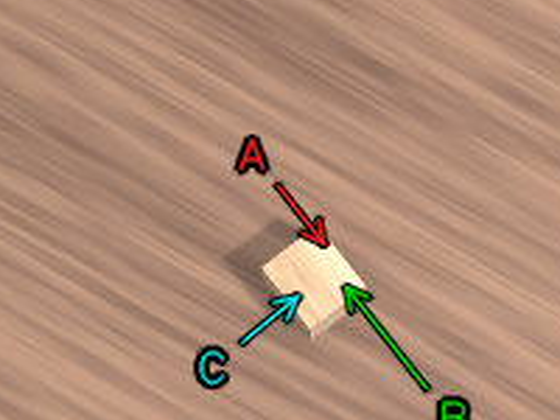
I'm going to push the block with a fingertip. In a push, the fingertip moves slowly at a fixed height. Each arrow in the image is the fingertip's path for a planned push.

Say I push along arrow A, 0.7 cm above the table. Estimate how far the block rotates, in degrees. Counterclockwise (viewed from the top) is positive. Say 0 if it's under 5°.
-23
